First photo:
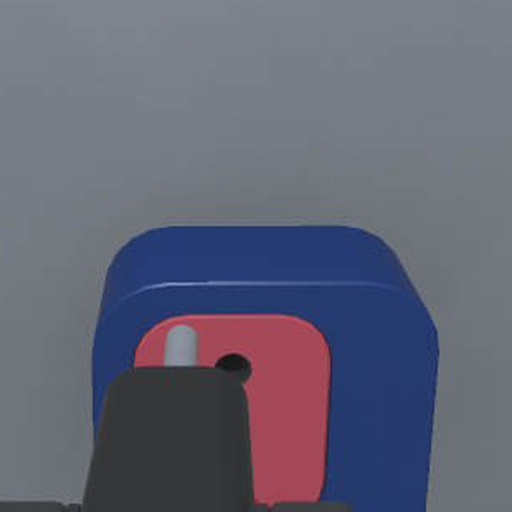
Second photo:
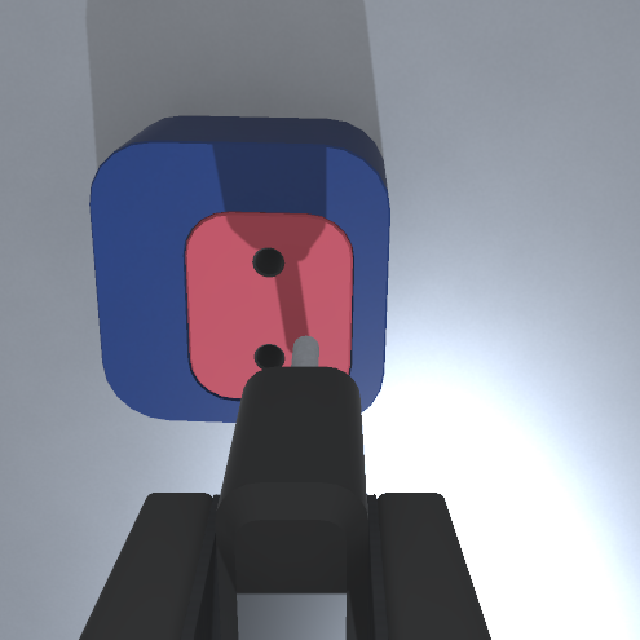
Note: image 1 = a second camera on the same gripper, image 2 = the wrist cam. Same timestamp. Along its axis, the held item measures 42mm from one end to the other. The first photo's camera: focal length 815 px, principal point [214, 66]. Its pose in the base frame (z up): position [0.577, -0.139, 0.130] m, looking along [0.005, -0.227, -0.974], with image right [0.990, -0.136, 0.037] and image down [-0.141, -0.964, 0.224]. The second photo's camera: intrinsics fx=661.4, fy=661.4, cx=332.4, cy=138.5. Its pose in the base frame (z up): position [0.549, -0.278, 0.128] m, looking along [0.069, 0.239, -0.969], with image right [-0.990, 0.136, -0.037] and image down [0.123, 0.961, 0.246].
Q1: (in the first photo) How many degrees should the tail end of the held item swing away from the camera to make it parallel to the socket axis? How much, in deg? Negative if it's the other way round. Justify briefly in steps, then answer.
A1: Tip at [182, 397]
10 mm back along its center line: [179, 447]
If it were straight, that would be at [182, 446]
The difference has a component of 0.7 px away from the camera
At about 6.79 px/mm, that's 0.7 / 6.79 = 0.1 mm
Its tail end leans asin(0.1 / 10) = 1° that way, so its tip points toward the camera
=> -1
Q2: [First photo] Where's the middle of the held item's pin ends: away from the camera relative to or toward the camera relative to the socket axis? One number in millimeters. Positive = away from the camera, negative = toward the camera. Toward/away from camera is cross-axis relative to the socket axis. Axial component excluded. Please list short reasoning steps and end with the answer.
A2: The first photo: tip at [182, 397], socket at [231, 425]
The second photo: tip at [306, 395], socket at [269, 311]
Let g be the gap along the axis, d the offset away from the first photo's camera, and s the offset to the right in the first photo
s ≈ -7.0 mm
In the first photo it looks -4.1 mm out along the axis: 0.6 g + 0.8 d + 0.03 s = -4.1
In the second photo it looks 12.0 mm out along the axis: 0.5 g - 0.83 d + 0.25 s = 12.0
Solving: g = 8.7 mm, d = -11.4 mm
=> -11.4
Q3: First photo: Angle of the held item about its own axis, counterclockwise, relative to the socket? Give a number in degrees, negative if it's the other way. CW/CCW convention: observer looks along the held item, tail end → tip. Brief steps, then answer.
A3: Across its tip, its midline runs from [167, 397] to [197, 397]
Matched to the socket, that would run from [167, 397] to [197, 398]
So it's rolled about 1° counterclockwise
=> +1
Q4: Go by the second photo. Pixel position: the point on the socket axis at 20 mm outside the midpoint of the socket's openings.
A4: [251, 376]
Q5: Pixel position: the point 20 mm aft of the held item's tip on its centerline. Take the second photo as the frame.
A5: [301, 481]
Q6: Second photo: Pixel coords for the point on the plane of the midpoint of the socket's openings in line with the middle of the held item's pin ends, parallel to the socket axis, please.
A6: [310, 366]
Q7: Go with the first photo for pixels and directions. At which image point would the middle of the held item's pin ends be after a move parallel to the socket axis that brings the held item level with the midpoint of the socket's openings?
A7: [182, 362]
